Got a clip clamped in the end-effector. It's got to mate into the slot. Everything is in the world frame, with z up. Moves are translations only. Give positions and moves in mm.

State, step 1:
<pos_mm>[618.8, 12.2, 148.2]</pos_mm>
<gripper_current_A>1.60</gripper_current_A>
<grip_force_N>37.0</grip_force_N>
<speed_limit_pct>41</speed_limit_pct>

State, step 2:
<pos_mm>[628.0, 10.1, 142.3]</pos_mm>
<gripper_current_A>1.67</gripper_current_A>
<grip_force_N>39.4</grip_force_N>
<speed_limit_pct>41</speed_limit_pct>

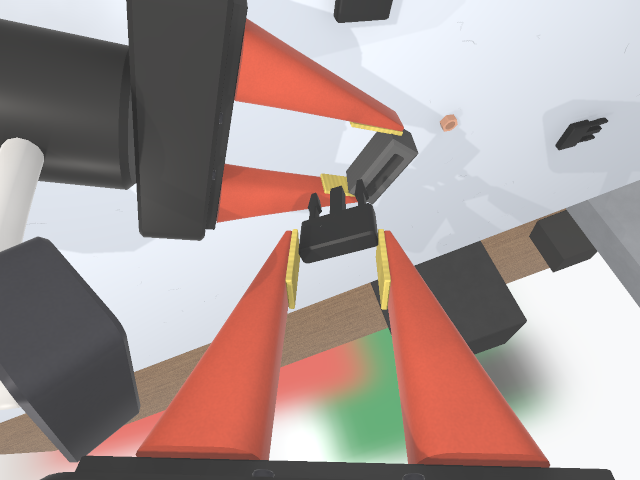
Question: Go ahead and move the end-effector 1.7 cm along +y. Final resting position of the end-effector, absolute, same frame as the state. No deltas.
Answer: [628.0, 27.1, 142.3]
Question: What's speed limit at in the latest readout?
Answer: 41%
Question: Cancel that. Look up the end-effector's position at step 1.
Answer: [618.8, 12.2, 148.2]
